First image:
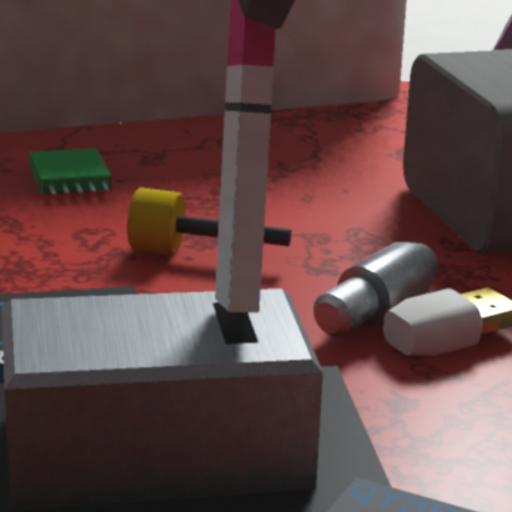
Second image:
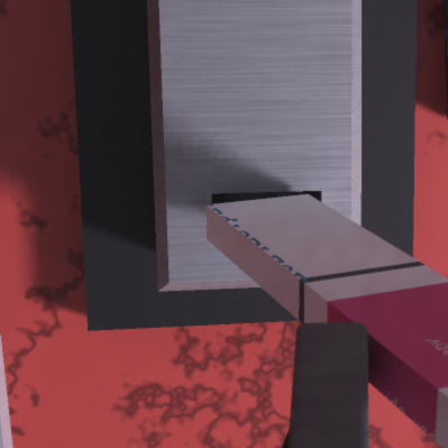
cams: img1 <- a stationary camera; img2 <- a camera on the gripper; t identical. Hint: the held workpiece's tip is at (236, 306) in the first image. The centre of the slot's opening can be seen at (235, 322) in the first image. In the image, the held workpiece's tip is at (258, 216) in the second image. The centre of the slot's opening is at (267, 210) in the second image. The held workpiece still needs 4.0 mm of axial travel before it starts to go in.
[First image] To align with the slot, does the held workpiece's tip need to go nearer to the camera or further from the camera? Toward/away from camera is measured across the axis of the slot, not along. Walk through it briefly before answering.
The first image: tip at (236, 306), slot at (235, 322)
The second image: tip at (258, 216), slot at (267, 210)
Let g be the gap along the axis, d the offset away from the first image's camera, and s the offset to the right in the first image
s ≈ 0.2 mm
In the first image it looks 2.8 mm out along the axis: 0.9 g + 0.44 d = 2.8
In the second image it looks -1.5 mm across the axis (right is positive): 0.89 d - 0.45 s = -1.5
Solving: g = 3.9 mm, d = -1.6 mm
So: Further
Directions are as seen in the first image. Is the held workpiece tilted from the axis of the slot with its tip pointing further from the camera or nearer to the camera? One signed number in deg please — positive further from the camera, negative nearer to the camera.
-18
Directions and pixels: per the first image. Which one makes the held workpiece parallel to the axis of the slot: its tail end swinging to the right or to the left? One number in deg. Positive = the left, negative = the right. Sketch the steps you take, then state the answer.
Tip at (236, 306)
30 mm back along its center line: (246, 131)
If it were straight, that would be at (240, 141)
The difference has a component of 5.1 px to the right
At about 5.99 px/mm, that's 5.1 / 5.99 = 0.9 mm
Its tail end leans asin(0.9 / 30) = 2° that way, so its tip points to the left
So: +2
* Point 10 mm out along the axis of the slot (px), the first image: (236, 270)
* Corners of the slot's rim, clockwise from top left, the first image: (212, 302), (244, 301), (259, 342), (225, 344)
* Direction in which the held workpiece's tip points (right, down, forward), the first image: [-0.07, 0.99, 0.16]
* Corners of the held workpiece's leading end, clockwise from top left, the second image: (206, 204), (307, 194), (307, 226), (206, 239)
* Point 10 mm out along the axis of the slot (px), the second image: (272, 225)
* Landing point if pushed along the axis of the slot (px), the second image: (256, 210)
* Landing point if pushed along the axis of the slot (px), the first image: (235, 326)
